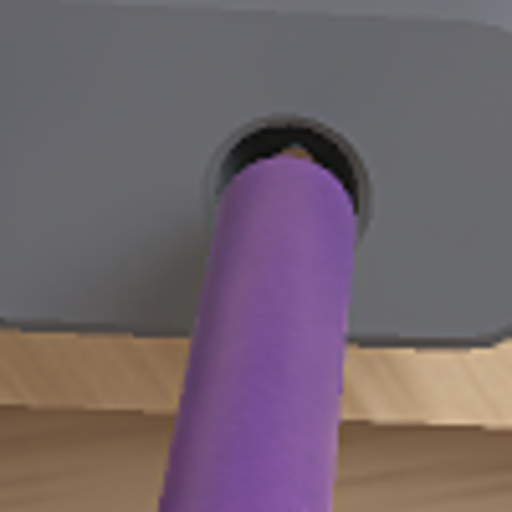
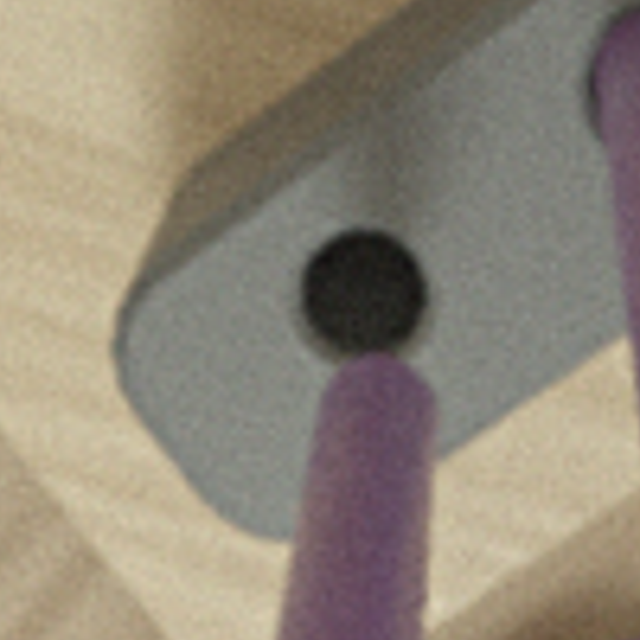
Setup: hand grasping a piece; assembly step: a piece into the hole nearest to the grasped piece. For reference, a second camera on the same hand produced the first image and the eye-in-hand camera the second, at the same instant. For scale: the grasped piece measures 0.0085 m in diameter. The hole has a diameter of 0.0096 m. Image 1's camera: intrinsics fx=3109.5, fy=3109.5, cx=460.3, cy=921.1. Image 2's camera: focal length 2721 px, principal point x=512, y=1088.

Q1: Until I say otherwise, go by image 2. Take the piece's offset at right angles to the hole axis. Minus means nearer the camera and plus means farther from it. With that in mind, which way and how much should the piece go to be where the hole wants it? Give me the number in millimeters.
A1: -3.3 mm
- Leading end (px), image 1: x=296, y=149
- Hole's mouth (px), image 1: x=286, y=198
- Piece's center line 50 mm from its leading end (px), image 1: x=253, y=456
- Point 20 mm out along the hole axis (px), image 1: x=268, y=311
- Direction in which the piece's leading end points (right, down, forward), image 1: [0.00, -0.53, 0.85]
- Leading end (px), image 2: x=387, y=354
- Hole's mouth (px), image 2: x=363, y=296
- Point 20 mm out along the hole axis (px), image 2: x=348, y=374
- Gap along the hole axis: 1.9 mm
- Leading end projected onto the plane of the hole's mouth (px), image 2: x=388, y=346
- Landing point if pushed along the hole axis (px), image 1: x=298, y=140
